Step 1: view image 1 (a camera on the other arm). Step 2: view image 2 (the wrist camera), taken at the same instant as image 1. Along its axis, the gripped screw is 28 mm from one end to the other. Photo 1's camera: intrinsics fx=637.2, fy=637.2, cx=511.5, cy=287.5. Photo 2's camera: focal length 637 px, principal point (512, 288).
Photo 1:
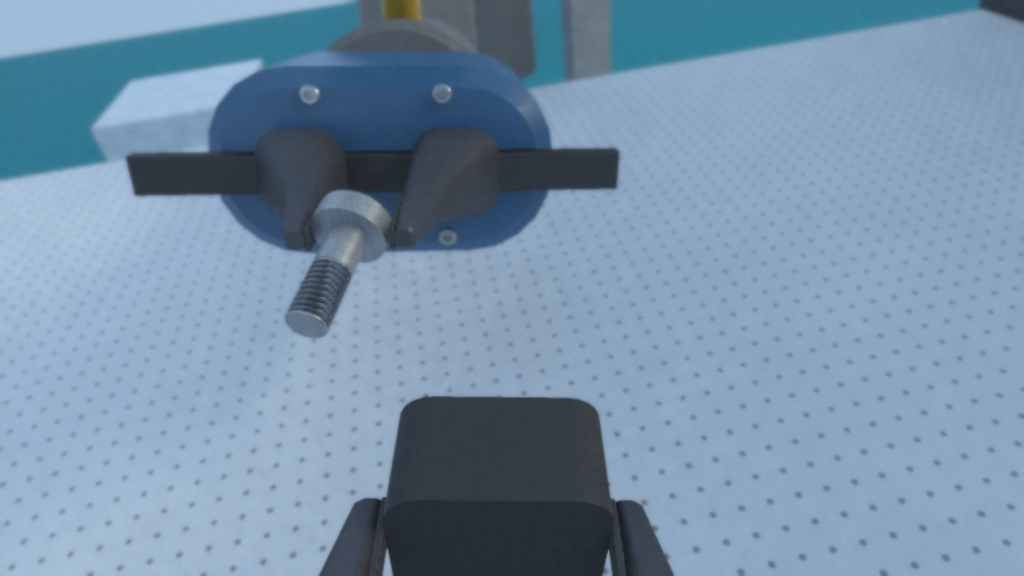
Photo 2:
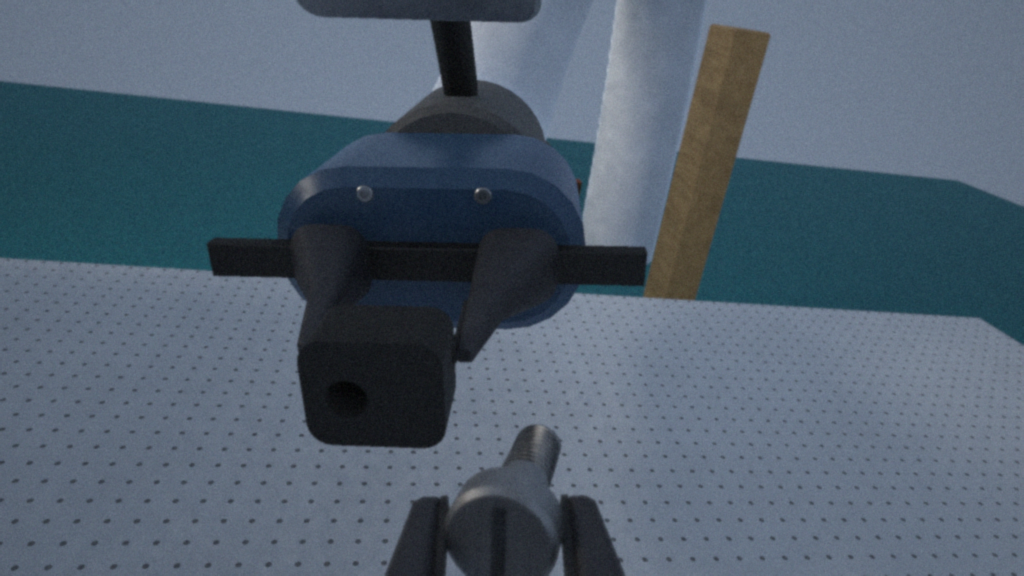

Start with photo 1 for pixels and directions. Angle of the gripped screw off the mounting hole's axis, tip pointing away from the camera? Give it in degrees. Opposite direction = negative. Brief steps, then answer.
Tip at (305, 326)
20 mm back along its center line: (344, 244)
If it were straight, that would be at (330, 257)
The difference has a component of 18.3 px closer to the camera
At about 4.06 px/mm, that's 18.3 / 4.06 = 4.5 mm
Its rear end leans asin(4.5 / 20) = 13° that way, so its tip points farther from the camera
=> 13
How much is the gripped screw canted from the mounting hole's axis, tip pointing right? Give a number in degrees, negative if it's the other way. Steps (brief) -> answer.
Tip at (305, 326)
20 mm back along its center line: (344, 244)
If it were straight, that would be at (330, 257)
The difference has a component of 14.5 px right
At about 5.23 px/mm, that's 14.5 / 5.23 = 2.8 mm
Its rear end leans asin(2.8 / 20) = 8° that way, so its tip points left
=> -8
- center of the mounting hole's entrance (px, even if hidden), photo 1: (534, 454)
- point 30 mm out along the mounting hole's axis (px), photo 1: (529, 325)
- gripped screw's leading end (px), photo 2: (538, 444)
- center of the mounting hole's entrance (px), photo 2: (346, 399)
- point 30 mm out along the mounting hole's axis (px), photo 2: (294, 505)
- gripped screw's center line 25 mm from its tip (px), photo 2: (503, 531)
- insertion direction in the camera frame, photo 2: [0.05, -0.42, 0.91]
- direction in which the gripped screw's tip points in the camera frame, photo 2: [0.22, -0.22, 0.95]
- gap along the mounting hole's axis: 21.3 mm
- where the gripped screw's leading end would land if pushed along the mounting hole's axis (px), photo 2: (539, 376)
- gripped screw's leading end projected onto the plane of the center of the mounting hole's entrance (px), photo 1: (270, 423)
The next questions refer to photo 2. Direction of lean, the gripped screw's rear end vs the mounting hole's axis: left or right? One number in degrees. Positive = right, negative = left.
-13
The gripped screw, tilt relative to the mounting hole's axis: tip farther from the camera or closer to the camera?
farther
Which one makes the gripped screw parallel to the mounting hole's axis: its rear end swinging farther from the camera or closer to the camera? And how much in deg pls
farther, 9°
